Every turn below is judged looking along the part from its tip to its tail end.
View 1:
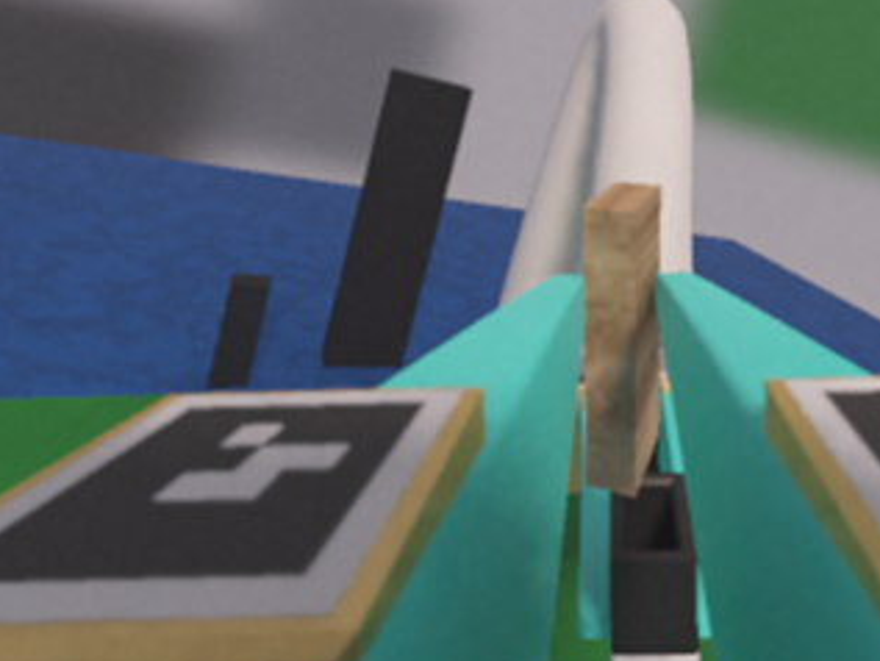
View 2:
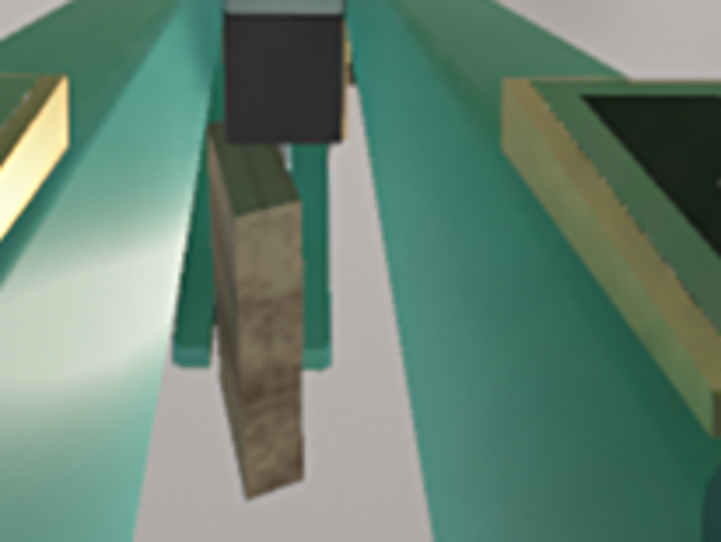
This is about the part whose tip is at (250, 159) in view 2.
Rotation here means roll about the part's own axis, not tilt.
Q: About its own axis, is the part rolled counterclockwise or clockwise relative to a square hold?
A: Counterclockwise
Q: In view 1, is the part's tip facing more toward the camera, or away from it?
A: Away
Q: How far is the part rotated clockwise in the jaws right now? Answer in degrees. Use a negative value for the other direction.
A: -17.3
